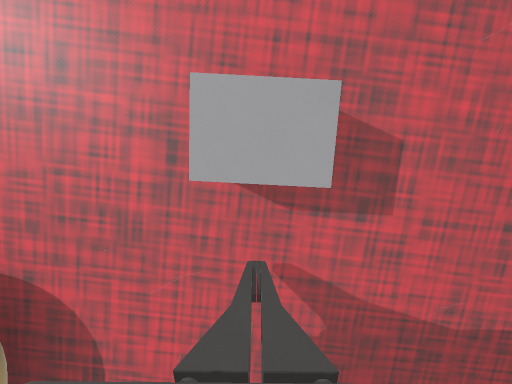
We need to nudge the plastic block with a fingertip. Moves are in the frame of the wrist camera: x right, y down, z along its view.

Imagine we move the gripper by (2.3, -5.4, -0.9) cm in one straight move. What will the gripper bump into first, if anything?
The plastic block
